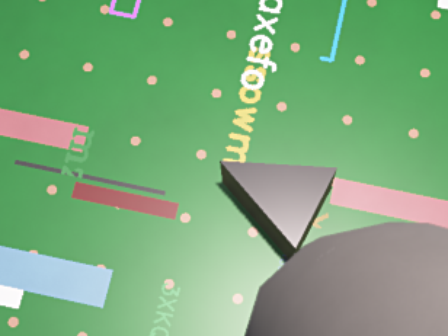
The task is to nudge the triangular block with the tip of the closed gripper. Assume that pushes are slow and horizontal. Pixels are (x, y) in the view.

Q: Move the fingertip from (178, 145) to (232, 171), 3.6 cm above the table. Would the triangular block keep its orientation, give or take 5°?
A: Yes.
